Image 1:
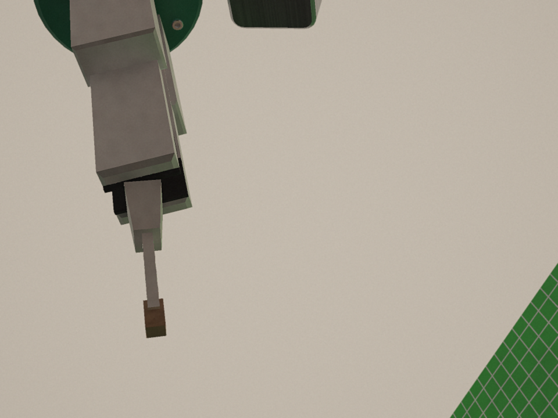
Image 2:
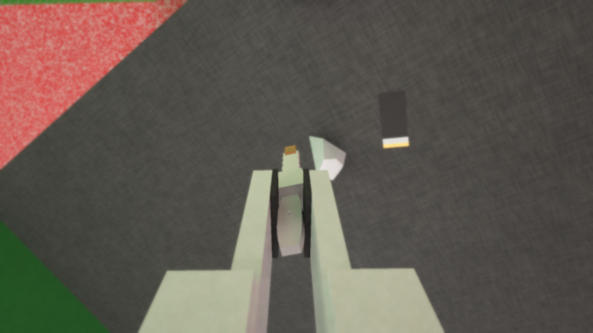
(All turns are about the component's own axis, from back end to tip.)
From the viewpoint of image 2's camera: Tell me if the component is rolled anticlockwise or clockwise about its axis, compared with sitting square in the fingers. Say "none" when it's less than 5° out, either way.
Anticlockwise
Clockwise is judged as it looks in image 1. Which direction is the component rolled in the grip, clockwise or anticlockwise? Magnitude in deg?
Clockwise, 12°
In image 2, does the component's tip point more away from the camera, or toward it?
Away
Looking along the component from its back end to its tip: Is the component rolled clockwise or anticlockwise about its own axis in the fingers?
Anticlockwise
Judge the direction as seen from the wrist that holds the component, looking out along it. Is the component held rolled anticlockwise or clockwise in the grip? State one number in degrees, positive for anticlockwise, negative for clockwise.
12
